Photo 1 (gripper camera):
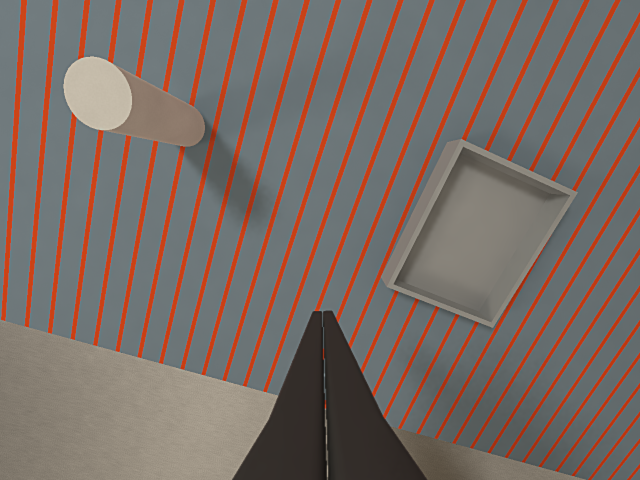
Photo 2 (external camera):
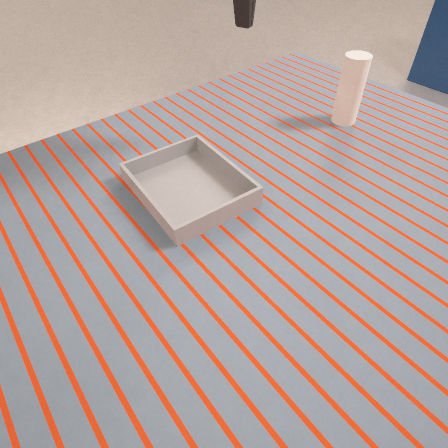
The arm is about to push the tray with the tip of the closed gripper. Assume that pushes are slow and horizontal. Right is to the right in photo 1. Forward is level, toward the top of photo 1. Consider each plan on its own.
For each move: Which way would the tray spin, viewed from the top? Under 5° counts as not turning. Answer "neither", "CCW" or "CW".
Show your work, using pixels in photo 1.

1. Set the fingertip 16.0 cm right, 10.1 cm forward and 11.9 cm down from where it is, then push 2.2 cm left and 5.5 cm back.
Center of mass: [468, 237]
Path: [535, 116] to [494, 191]
The line of the push goes through the center of mass.
That leaves almost no lever to turn it.
Answer: neither

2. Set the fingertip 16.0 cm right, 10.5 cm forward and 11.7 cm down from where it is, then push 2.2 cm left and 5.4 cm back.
Center of mass: [468, 237]
Path: [538, 110] to [496, 185]
Looking along the push, its line passes 0.1 cm right of the center of mass.
That leaves almost no lever to turn it.
Answer: neither

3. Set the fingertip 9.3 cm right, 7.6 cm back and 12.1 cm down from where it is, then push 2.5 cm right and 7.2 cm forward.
Center of mass: [468, 237]
Path: [423, 327] to [460, 250]
The line of the push goes through the center of mass.
That leaves almost no lever to turn it.
Answer: neither
